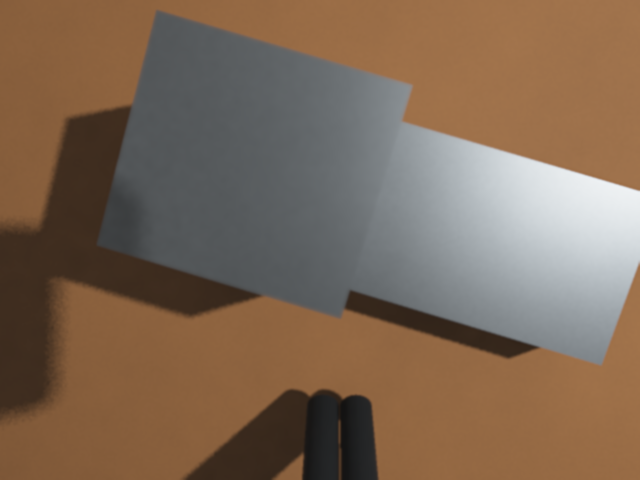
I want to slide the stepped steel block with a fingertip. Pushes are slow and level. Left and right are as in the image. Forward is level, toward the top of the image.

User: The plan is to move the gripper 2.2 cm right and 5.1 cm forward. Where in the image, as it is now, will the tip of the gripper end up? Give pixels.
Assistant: (442, 184)

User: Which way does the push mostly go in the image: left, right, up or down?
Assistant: up

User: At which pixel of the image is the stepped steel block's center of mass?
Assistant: (356, 201)

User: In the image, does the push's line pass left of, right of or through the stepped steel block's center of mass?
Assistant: Right of it

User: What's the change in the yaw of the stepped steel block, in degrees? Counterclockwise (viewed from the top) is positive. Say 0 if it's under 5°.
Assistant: 37
